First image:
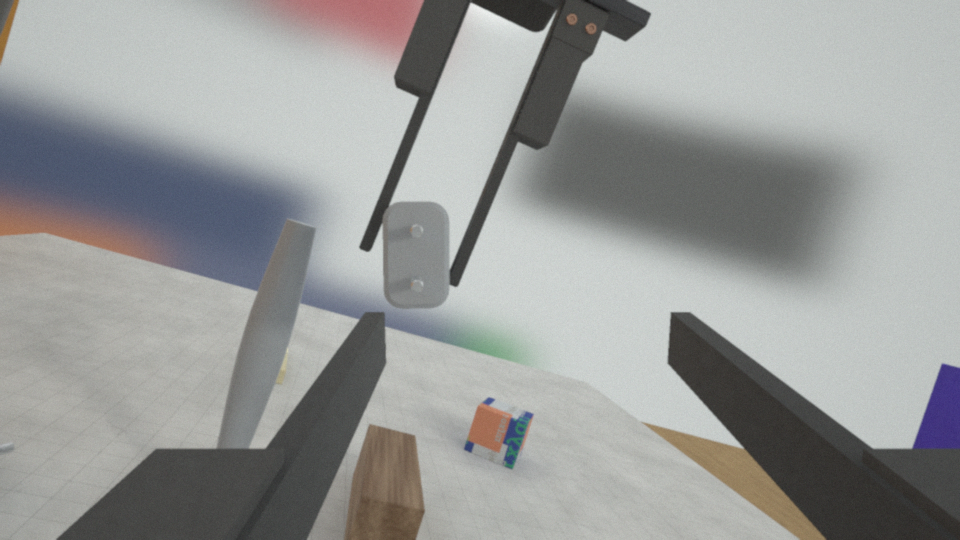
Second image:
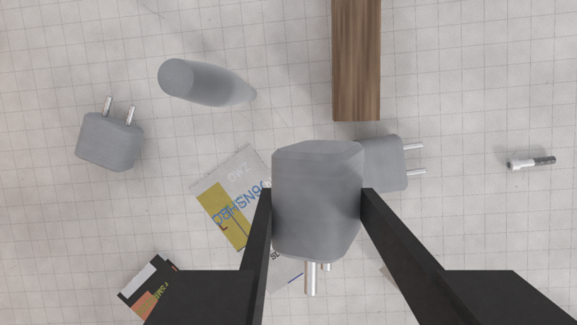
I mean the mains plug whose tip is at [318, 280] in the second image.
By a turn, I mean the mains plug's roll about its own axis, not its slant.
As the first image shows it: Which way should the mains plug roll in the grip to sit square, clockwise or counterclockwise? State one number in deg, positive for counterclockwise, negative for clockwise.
-22.4
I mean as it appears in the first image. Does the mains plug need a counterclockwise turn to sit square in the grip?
no
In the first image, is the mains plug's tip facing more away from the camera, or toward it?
toward
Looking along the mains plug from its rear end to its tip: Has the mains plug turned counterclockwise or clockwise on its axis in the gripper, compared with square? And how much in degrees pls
22.4° clockwise
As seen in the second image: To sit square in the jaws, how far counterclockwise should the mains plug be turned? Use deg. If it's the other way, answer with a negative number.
22.4
